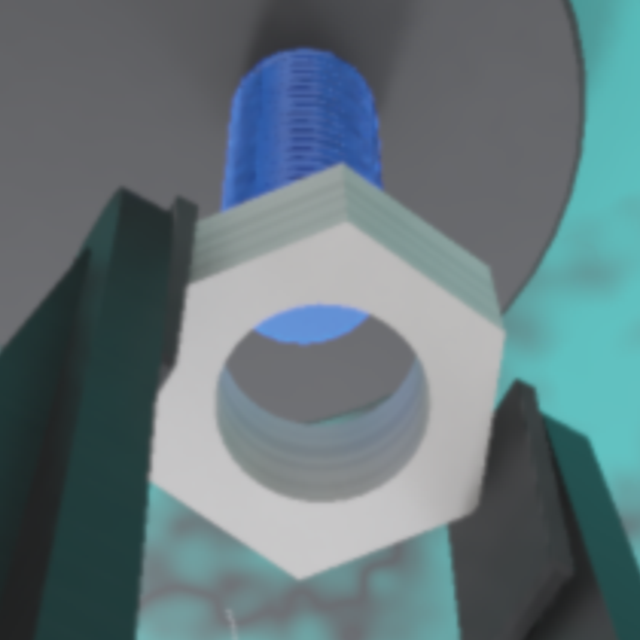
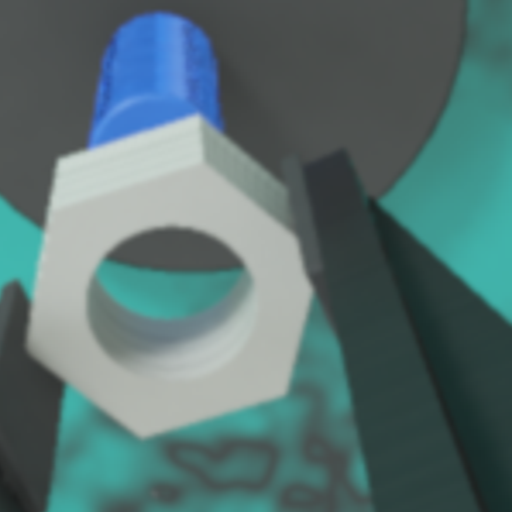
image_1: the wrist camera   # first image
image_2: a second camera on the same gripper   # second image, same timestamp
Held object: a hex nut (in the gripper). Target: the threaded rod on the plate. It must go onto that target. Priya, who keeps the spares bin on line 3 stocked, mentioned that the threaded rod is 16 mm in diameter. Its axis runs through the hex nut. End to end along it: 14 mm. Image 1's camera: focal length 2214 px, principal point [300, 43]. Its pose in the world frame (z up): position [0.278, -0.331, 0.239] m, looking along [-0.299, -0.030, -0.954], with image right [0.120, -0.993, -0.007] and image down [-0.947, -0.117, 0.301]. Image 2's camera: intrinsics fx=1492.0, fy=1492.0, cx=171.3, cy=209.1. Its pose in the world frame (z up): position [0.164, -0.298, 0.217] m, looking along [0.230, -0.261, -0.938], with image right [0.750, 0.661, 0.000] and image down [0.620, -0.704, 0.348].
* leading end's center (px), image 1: [319, 333]
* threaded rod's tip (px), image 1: [302, 267]
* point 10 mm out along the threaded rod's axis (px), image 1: [301, 313]
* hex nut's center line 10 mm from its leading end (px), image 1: [321, 384]
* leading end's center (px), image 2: [169, 247]
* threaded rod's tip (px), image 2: [156, 159]
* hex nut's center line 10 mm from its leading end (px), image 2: [170, 288]
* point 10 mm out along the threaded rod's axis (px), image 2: [155, 188]
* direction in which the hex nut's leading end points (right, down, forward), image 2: [-0.02, -0.38, 0.93]
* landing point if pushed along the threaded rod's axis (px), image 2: [169, 182]
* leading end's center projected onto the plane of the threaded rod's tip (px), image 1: [319, 237]
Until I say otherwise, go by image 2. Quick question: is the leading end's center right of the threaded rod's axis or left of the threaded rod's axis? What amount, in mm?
2 mm right
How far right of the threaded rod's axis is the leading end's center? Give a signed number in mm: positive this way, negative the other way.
+2
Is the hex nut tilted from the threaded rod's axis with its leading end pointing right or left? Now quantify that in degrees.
1.0° left
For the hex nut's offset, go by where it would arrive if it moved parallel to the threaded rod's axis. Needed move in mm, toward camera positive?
3 mm
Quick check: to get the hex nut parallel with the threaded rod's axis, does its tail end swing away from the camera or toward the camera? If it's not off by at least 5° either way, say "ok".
ok
